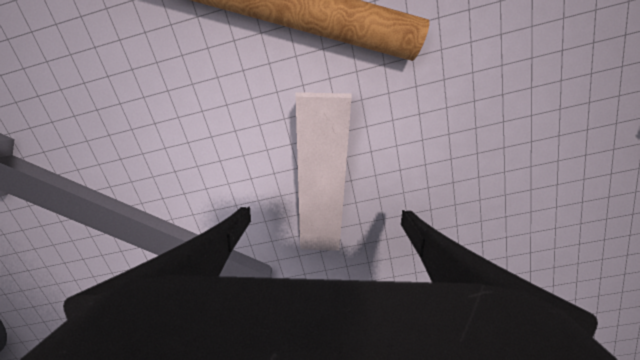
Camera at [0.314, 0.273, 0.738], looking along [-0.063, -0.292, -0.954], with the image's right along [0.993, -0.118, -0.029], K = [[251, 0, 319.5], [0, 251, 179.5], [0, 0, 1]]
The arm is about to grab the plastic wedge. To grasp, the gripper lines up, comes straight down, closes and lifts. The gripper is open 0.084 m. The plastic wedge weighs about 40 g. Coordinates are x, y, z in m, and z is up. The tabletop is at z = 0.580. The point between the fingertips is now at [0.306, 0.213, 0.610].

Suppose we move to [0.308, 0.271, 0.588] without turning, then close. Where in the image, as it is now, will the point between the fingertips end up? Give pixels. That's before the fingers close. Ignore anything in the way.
[317, 105]

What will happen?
It's held firmly, and lifts cleanly.

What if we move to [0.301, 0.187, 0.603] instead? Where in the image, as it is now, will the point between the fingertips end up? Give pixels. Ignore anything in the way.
[321, 249]

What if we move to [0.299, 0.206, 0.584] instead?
[317, 208]

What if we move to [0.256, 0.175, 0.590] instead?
[259, 260]

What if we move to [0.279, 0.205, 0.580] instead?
[288, 210]
